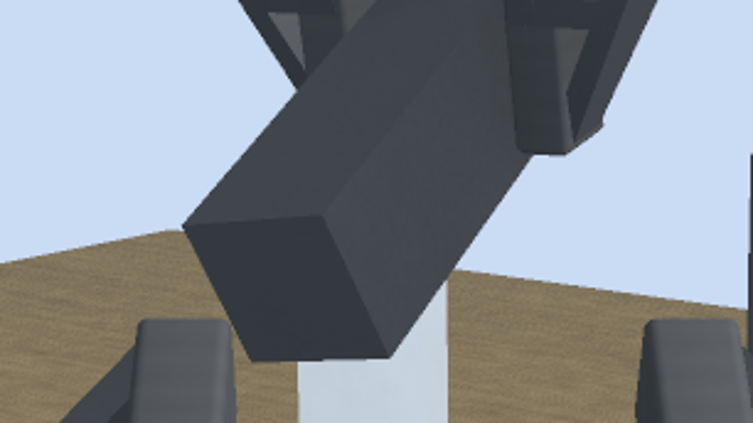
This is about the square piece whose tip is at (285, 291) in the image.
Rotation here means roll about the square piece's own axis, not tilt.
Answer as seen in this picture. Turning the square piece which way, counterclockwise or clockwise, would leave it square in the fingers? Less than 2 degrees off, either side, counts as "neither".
clockwise
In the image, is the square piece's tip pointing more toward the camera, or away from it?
toward
